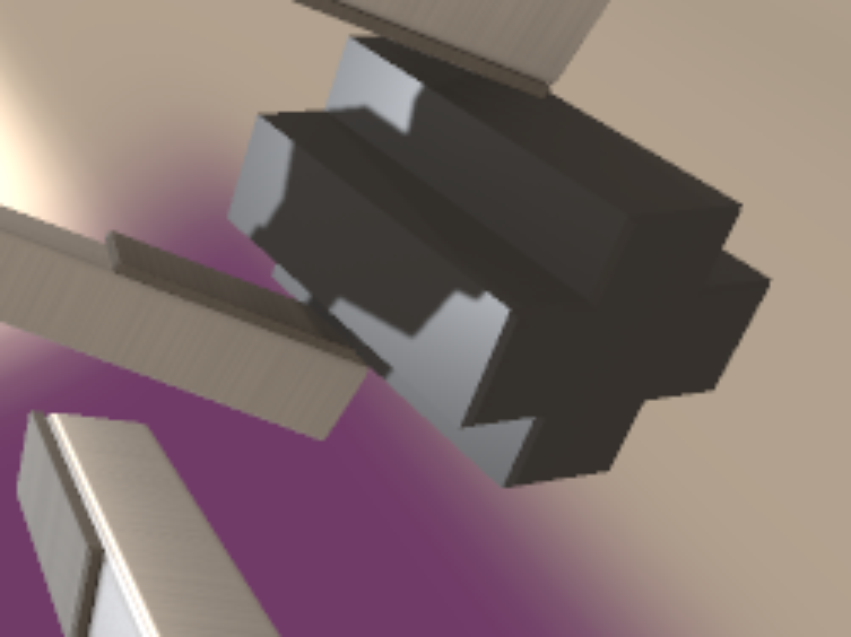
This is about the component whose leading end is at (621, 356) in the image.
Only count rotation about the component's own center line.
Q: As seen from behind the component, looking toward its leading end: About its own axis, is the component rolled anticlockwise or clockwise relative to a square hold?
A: clockwise
